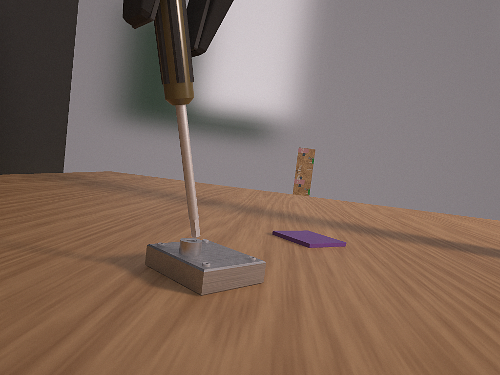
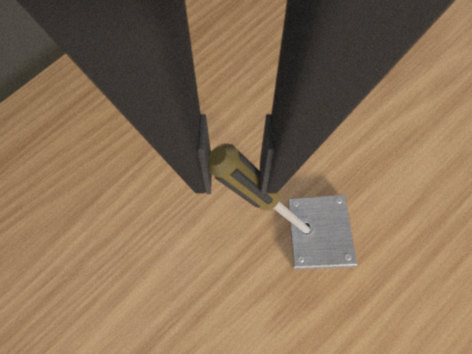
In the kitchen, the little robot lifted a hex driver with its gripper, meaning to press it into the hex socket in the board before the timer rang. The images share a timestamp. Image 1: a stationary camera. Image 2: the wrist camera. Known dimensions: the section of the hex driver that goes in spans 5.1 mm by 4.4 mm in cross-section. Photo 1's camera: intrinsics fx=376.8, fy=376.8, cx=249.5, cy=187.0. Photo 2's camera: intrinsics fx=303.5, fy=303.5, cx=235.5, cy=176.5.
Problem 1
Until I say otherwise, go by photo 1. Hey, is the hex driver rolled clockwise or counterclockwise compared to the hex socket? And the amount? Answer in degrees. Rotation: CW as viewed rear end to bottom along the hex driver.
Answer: Hard to tell from this view: probably between 28° clockwise and 5° counterclockwise. A closer look or another angle would help.

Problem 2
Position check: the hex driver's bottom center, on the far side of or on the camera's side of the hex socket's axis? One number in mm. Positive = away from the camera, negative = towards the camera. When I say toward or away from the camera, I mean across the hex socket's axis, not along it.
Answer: -3

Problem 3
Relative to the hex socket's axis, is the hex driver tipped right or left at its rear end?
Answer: left

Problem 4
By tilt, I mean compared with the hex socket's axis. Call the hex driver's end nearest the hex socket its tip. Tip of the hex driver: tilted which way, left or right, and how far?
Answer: 12° to the right

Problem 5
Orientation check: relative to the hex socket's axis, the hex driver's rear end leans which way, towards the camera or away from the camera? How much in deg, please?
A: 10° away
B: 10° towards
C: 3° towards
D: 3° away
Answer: B

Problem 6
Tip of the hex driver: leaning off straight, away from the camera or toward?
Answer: Away

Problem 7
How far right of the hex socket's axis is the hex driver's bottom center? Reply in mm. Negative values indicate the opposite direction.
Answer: 2

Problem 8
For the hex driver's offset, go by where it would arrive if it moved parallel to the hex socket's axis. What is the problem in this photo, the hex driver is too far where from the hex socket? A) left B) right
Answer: B
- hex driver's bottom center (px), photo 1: (195, 236)
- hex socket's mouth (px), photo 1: (191, 240)
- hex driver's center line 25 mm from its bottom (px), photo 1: (190, 190)
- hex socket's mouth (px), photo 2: (306, 226)
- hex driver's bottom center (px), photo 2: (306, 230)
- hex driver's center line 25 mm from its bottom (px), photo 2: (295, 220)
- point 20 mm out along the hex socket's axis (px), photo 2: (305, 217)
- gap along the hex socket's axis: 3 mm
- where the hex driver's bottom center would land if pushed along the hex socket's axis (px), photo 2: (306, 231)
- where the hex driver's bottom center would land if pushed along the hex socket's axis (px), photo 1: (195, 241)

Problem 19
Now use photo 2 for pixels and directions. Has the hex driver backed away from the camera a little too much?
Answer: No
